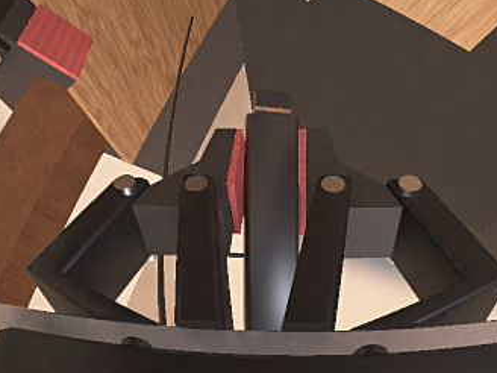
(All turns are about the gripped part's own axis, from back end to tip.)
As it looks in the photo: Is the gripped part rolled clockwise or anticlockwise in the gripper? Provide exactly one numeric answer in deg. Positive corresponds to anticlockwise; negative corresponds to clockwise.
-17
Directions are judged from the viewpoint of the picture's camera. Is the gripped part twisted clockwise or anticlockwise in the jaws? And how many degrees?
clockwise, 17°
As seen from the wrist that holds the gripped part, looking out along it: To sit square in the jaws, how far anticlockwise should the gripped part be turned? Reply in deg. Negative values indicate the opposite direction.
17
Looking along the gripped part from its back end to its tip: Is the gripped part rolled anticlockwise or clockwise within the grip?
clockwise
